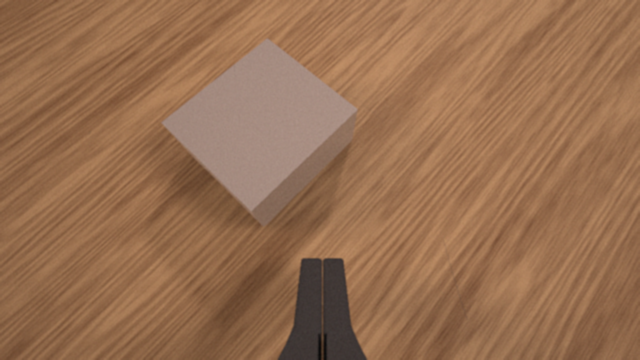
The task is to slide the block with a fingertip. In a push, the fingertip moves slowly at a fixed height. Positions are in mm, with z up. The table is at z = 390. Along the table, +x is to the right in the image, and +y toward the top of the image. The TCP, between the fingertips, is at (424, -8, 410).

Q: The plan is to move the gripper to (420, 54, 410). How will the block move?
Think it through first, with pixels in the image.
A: The push goes from (322, 279) to (314, 138).
In the image, it goes mostly up.
The center of mass is at (265, 132). Projected to the push's height, it's at (264, 127).
The push's line passes right of the center of mass.
Pushing up, right of the center of mass, turns it counterclockwise.
Answer: It slides, and turns counterclockwise by about 25° (seen from above).
